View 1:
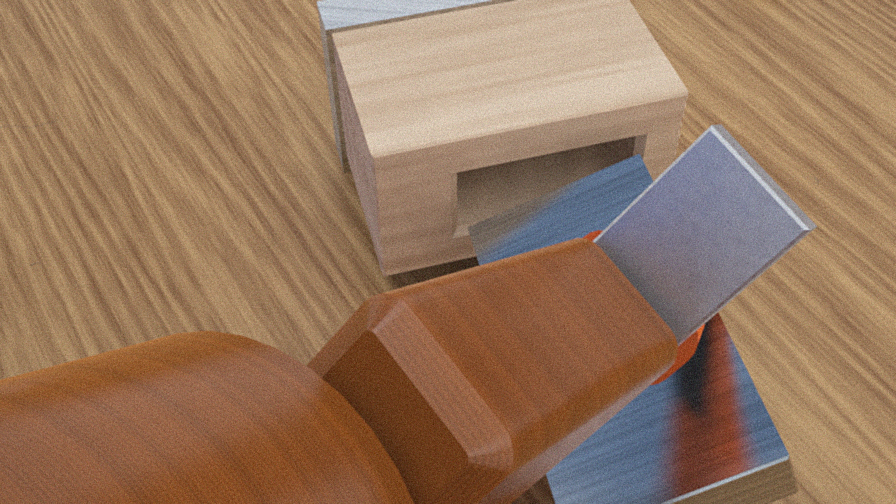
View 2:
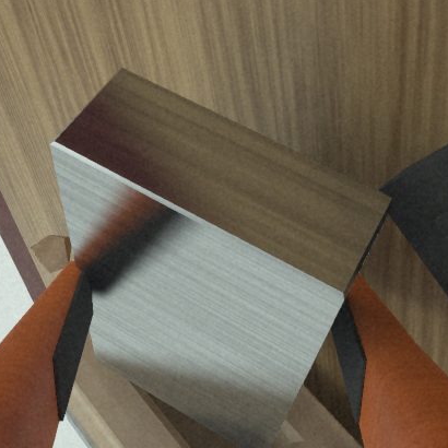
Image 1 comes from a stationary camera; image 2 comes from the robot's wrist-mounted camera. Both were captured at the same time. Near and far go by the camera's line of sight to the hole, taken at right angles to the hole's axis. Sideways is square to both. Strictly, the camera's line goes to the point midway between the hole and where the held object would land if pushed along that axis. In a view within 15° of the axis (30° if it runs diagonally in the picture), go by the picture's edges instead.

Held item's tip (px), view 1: (561, 210)
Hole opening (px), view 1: (548, 186)
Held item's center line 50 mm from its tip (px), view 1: (628, 376)
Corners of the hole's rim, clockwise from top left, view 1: (458, 178), (639, 140), (630, 195), (459, 231)
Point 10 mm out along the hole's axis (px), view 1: (561, 215)
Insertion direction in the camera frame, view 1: [-0.26, -0.73, 0.63]
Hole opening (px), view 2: (199, 391)
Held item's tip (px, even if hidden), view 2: (196, 378)
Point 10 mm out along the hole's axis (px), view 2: (199, 376)
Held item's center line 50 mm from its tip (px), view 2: (208, 281)
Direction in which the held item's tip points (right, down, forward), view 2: [-0.07, 0.56, 0.82]
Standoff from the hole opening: 9.2 mm
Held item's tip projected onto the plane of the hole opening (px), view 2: (196, 392)
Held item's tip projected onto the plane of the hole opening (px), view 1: (549, 184)

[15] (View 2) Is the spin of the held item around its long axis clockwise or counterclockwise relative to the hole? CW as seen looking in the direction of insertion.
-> Counterclockwise

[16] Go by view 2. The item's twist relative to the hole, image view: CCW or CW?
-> CCW

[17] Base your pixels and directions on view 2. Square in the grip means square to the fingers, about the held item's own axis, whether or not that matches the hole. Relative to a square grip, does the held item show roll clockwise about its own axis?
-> Yes

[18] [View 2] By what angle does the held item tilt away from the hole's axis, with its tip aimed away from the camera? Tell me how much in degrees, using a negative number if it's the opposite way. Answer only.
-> 2.0

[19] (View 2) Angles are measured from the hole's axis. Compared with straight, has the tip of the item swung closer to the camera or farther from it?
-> farther
